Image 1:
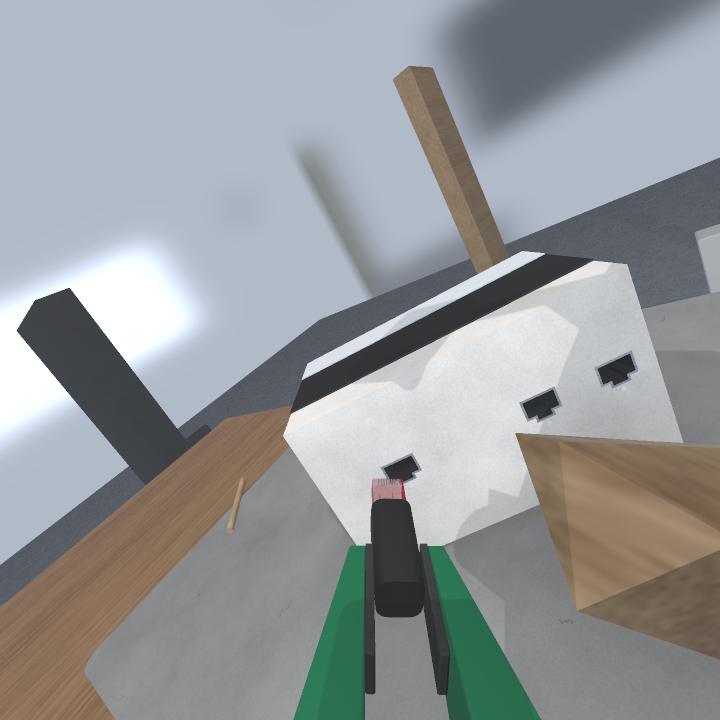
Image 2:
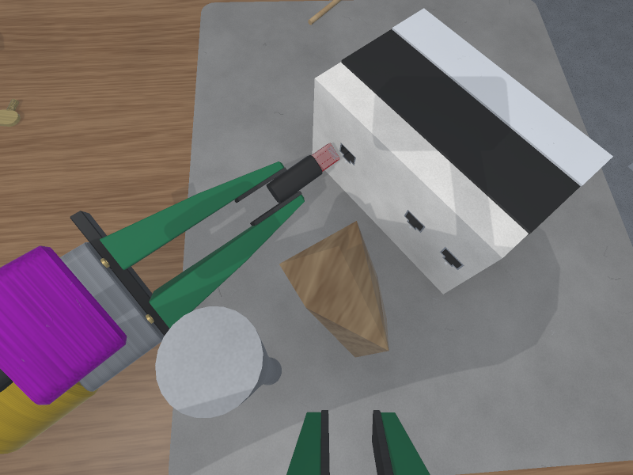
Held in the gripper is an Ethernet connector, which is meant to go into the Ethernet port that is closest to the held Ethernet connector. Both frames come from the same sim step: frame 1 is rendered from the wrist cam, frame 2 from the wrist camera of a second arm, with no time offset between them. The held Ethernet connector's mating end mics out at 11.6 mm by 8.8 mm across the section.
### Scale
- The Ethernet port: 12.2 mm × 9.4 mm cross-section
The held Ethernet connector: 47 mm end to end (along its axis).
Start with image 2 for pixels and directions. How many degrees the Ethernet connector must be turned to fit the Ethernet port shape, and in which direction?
31° counterclockwise
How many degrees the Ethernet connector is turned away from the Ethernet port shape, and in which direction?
31° clockwise
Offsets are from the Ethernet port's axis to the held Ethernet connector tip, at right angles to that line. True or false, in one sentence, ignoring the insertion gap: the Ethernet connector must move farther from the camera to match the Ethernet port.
False, it must not move farther from the camera.
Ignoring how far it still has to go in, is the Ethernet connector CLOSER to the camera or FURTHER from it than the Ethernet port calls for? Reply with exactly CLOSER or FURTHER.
FURTHER
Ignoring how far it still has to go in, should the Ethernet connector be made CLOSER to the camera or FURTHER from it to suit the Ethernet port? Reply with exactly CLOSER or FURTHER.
CLOSER
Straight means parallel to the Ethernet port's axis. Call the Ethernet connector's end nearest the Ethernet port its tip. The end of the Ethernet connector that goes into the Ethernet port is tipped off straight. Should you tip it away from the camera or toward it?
away
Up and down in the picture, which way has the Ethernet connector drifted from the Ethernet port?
Up
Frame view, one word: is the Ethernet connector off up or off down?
up
